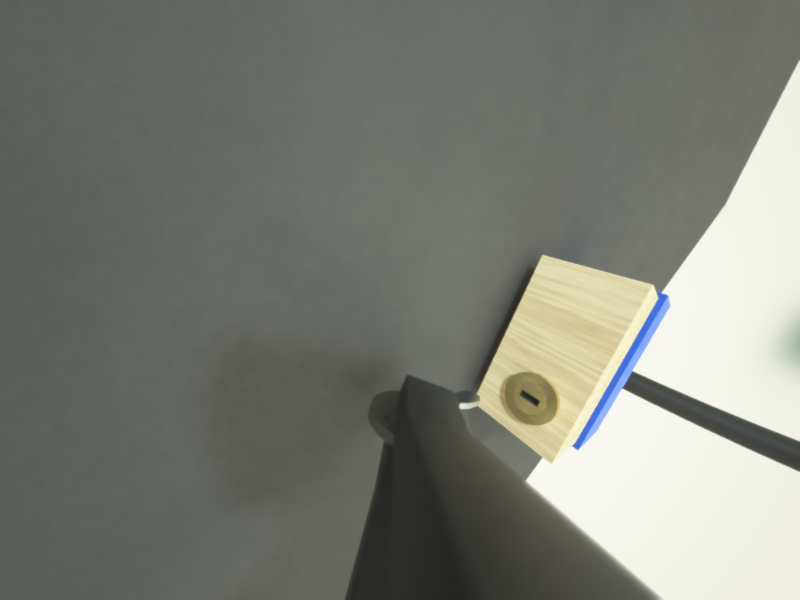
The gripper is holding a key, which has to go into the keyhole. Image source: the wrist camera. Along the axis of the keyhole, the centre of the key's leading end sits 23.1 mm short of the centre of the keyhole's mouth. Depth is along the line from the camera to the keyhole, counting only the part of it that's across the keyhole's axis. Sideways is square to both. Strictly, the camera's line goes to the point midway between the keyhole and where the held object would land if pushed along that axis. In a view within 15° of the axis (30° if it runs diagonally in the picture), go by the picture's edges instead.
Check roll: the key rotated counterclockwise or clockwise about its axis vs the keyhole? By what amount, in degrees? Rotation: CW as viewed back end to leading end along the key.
counterclockwise, 2°
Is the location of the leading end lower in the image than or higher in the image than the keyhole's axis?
higher
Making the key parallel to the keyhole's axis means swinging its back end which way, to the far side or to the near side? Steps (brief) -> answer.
If it were straight, the key would be seen about 31° from end-on
It's seen about 33° from end-on
Its back end leans 33 - 31 = 2° to the far side, so its leading end points to the near side
So: near side
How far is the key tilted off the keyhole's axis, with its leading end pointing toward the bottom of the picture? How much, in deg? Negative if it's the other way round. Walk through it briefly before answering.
Leading end at [476, 397]
50 mm back along its center line: [378, 426]
If it were straight, that would be at [381, 419]
The difference has a component of 5.5 px toward the bottom of the picture
At about 3.99 px/mm, that's 5.5 / 3.99 = 1.4 mm
Its back end leans asin(1.4 / 50) = 2° that way, so its leading end points toward the top of the picture
So: -2
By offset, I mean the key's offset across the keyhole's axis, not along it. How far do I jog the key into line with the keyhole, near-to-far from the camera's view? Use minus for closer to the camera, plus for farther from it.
-10.5 mm
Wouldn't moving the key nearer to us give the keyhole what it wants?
Yes
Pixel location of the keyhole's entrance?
[529, 398]
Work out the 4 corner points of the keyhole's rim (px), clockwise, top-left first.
[522, 389], [540, 401], [537, 407], [519, 395]
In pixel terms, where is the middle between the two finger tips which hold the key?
[419, 409]
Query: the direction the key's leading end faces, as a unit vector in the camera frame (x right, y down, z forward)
[0.72, 0.08, 0.68]
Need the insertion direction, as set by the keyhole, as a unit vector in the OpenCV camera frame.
[0.71, 0.12, 0.70]
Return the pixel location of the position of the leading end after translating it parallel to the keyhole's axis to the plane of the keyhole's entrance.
[502, 390]
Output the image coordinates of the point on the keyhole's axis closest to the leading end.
[505, 405]
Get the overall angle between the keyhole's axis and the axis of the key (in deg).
3°
